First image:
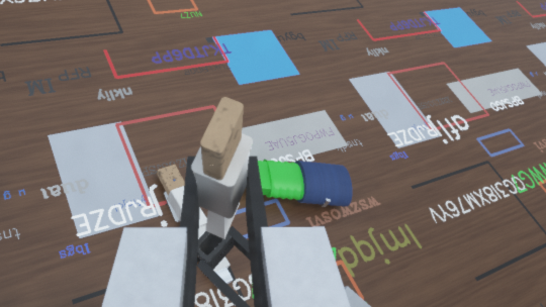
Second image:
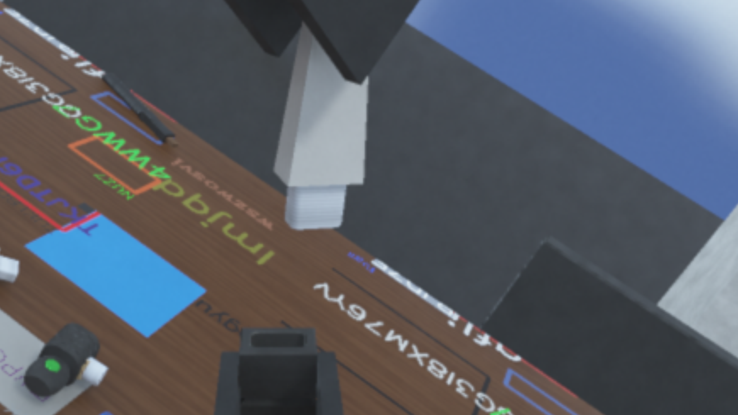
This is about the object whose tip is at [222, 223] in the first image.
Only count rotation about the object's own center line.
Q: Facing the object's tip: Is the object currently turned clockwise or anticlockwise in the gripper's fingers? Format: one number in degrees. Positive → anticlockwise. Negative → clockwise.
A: 24
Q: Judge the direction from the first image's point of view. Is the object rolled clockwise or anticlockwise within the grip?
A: clockwise
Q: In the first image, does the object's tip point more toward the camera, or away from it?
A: away
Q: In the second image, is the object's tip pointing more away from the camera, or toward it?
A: away
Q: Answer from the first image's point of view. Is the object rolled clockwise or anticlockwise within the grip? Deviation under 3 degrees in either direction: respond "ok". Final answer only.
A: clockwise
